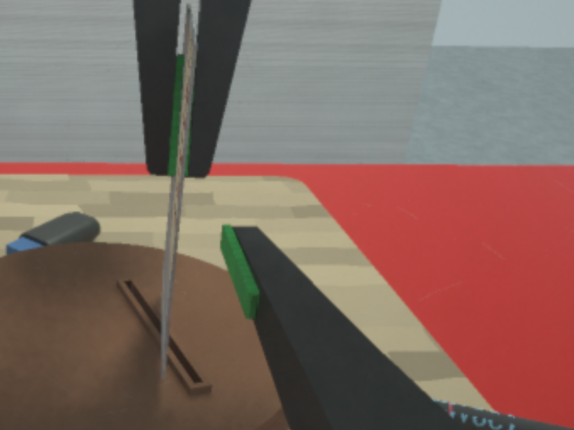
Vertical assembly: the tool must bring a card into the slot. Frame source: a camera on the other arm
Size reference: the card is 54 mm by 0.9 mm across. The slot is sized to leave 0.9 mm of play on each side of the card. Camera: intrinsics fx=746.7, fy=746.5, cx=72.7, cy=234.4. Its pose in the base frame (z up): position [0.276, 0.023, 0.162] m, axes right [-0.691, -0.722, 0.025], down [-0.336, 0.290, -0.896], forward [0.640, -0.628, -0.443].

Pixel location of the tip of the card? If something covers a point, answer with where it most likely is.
[163, 322]
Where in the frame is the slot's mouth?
[159, 326]
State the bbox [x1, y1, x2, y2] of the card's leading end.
[161, 279, 165, 375]
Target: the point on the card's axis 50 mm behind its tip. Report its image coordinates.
[178, 161]
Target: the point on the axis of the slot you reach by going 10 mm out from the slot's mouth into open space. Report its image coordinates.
[161, 297]
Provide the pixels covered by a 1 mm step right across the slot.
3.4
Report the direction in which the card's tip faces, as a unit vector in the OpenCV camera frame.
[-0.03, 0.90, 0.44]
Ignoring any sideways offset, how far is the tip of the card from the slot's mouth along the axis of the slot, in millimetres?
3.1 mm
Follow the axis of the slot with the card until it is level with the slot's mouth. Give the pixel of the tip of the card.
[162, 331]
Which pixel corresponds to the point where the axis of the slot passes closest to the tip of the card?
[160, 317]
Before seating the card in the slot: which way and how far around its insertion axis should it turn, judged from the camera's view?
counterclockwise 23°
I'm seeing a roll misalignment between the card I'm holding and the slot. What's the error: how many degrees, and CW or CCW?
23° CW
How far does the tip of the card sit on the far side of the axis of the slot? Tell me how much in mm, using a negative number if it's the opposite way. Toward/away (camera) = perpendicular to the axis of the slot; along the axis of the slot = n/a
-2.6
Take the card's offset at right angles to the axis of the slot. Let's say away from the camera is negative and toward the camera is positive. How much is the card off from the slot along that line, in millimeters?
+2.6 mm
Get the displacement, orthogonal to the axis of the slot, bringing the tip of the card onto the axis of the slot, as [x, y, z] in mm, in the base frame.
[2.4, -1.4, 0.0]
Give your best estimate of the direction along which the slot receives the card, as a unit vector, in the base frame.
[0.00, 0.00, -1.00]
